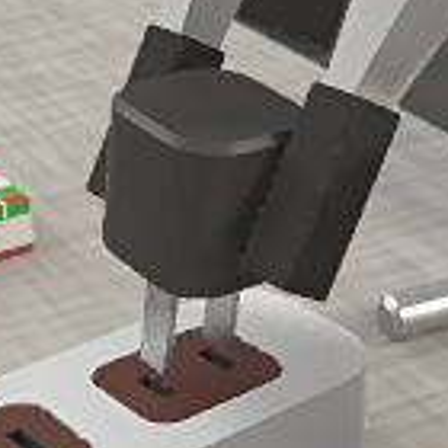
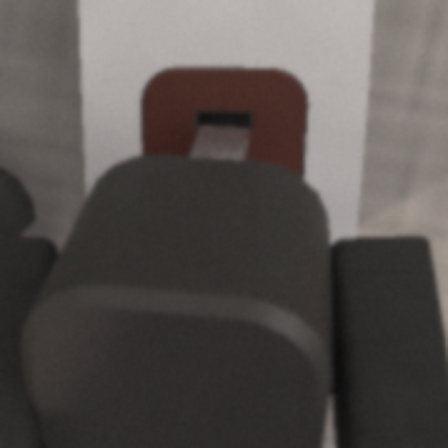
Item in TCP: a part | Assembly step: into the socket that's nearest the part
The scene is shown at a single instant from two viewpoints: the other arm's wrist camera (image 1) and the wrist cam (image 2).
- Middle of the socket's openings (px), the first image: x=187, y=372
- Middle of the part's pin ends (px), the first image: x=186, y=355
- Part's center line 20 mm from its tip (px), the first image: x=198, y=248
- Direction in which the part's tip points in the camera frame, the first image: [-0.08, 0.86, 0.51]
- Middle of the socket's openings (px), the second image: x=223, y=165
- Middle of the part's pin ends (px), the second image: x=223, y=175
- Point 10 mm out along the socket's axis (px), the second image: x=224, y=198
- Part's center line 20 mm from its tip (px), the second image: x=205, y=261
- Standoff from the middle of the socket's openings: 3.1 mm
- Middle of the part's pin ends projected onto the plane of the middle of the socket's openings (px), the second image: x=223, y=165
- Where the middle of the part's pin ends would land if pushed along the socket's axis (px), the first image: x=187, y=372
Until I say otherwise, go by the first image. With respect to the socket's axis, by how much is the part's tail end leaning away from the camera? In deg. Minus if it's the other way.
-3
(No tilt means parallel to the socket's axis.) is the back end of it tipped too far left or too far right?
right
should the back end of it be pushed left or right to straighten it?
left
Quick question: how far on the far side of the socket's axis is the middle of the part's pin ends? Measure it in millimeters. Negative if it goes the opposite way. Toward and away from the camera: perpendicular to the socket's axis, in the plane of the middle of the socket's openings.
0.0
